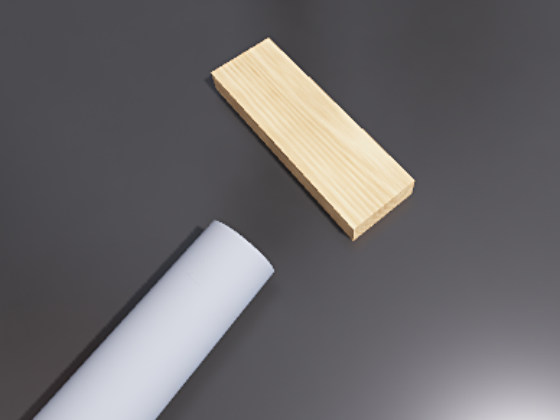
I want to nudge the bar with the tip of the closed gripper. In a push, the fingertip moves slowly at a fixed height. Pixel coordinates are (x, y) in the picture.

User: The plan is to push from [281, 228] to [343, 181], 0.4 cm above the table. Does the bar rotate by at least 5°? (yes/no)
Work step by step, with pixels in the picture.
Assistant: In the picture, it goes mostly right.
The center of mass is at [307, 130].
The push's line passes below the center of mass.
Pushing right, below the center of mass, turns it counterclockwise.
Answer: yes
